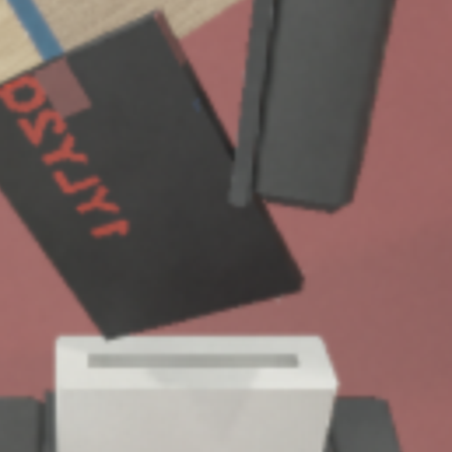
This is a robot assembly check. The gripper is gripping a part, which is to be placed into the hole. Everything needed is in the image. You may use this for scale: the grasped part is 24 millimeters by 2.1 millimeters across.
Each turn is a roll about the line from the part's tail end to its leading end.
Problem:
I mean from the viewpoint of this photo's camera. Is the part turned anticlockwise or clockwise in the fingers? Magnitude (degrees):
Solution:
3° anticlockwise
